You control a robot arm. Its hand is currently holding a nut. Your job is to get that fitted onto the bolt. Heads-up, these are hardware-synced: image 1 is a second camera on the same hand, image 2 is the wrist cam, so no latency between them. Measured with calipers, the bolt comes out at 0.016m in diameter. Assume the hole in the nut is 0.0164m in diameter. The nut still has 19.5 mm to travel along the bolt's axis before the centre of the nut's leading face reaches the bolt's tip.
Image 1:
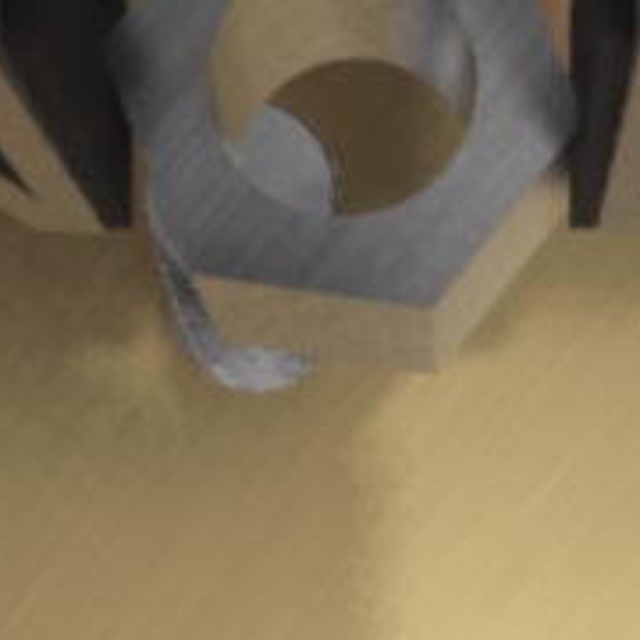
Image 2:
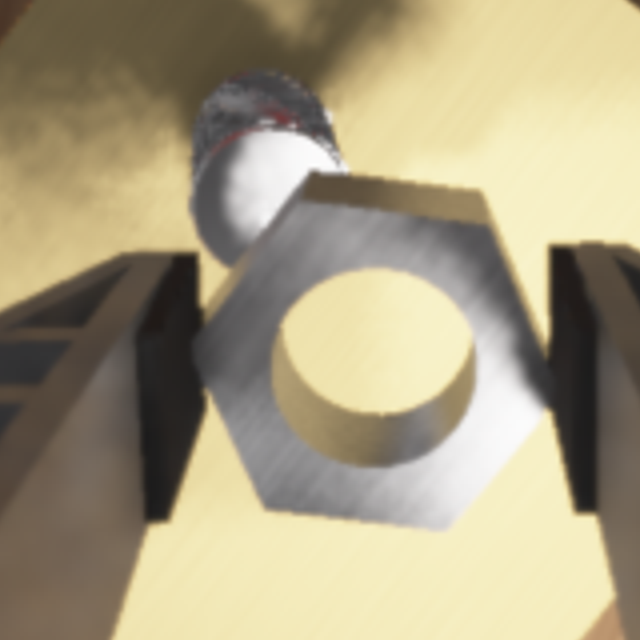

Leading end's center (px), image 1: [357, 176]
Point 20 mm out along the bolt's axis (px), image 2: [276, 261]
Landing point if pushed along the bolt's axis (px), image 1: [348, 271]
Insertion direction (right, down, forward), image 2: [-0.12, -0.23, 0.97]
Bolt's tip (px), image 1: [242, 191]

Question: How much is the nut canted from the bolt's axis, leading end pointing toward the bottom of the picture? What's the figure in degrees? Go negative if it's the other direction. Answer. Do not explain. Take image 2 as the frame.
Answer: 1
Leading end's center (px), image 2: [377, 322]

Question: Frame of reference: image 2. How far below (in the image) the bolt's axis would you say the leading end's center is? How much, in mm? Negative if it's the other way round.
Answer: 5.9
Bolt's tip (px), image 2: [270, 205]
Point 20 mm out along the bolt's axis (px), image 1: [232, 78]
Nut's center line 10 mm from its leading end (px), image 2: [375, 357]
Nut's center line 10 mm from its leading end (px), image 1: [346, 109]
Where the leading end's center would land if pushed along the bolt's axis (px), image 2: [361, 262]

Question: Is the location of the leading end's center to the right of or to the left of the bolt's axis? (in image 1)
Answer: Right

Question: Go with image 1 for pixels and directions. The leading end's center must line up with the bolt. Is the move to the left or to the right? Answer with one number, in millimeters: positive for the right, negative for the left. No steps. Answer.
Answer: -8.4
